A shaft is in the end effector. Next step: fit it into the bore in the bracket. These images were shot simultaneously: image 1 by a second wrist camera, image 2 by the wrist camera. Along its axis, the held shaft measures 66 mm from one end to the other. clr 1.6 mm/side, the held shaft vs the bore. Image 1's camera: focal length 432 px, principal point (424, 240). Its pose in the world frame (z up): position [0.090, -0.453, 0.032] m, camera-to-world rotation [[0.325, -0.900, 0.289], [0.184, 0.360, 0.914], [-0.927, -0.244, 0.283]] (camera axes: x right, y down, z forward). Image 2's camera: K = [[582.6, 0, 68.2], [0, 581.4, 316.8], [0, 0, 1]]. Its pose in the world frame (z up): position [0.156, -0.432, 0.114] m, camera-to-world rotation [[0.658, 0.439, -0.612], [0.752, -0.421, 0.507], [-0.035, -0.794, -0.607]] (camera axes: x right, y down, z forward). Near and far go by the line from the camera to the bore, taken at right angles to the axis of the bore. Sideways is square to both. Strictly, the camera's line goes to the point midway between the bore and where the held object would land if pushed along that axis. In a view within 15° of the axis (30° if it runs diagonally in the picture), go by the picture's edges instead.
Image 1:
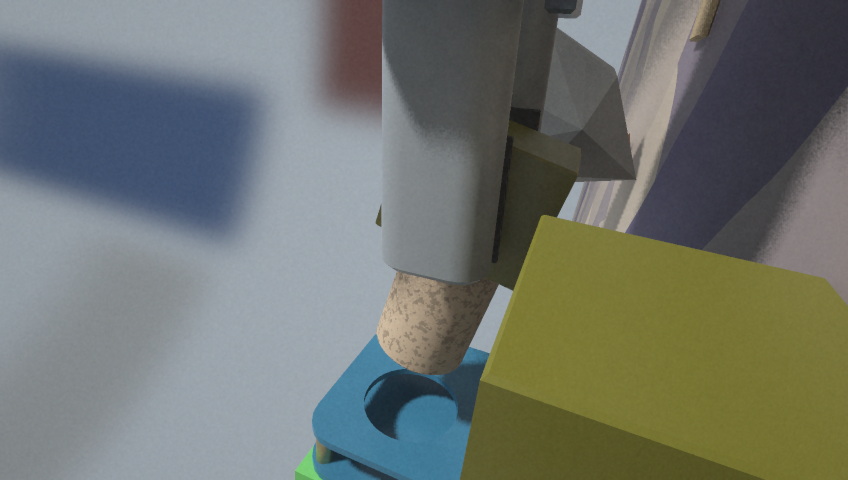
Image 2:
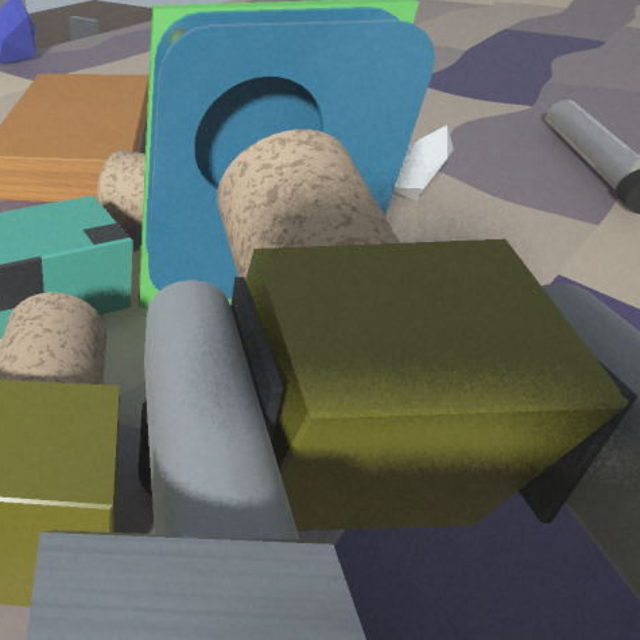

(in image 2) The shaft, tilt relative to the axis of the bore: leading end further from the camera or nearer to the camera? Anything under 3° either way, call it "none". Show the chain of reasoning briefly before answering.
If it were straight, the shaft would be seen about 29° from end-on
It's seen about 41° from end-on
Its back end leans 41 - 29 = 12° further from the camera, so its leading end points nearer to the camera
Answer: Nearer
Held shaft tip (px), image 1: (418, 345)
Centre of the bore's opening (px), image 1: (411, 402)
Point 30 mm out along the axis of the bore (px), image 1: (421, 324)
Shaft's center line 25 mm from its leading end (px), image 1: (447, 276)
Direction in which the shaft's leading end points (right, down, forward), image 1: [-0.31, 0.85, 0.43]
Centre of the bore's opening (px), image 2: (257, 141)
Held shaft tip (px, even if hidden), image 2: (280, 181)
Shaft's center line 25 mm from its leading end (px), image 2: (315, 265)
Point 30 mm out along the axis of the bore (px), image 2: (289, 197)
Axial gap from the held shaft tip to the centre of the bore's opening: 22.4 mm
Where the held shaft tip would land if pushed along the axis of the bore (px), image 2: (257, 141)
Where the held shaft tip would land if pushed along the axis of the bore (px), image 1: (411, 401)
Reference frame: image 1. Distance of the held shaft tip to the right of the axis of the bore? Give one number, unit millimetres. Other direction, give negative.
0.0
